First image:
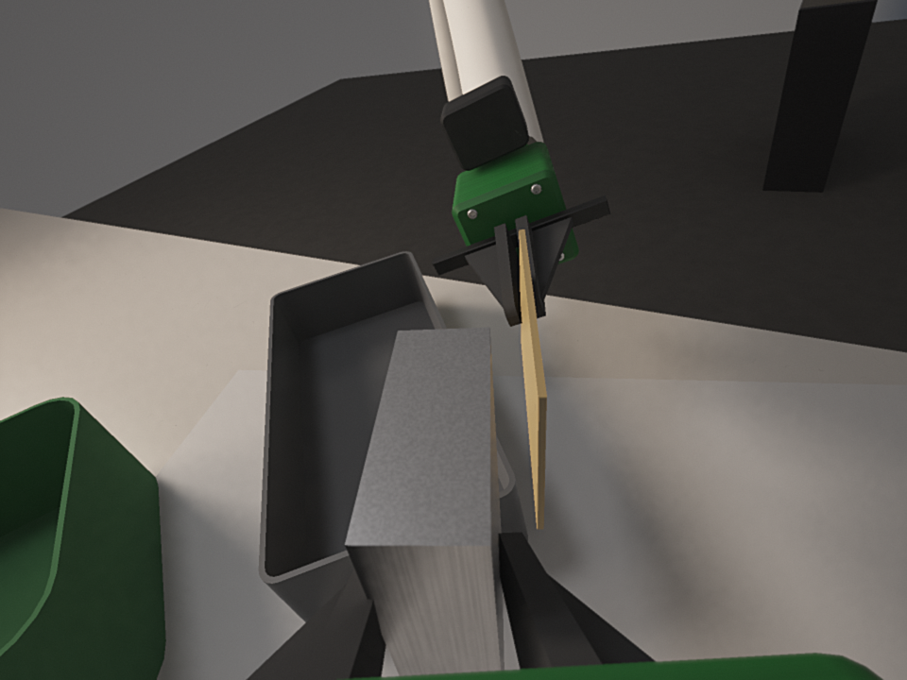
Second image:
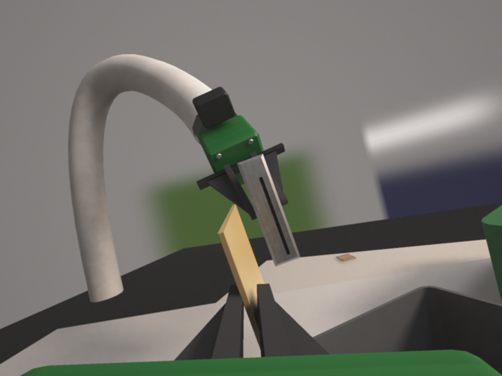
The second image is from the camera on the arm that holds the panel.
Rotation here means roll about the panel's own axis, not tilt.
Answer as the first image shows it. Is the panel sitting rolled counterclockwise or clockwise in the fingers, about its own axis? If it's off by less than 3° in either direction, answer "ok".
clockwise

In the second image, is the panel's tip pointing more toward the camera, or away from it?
away

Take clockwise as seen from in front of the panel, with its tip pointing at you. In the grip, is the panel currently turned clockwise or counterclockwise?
clockwise

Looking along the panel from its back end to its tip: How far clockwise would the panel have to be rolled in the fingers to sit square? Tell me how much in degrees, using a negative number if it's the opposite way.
18
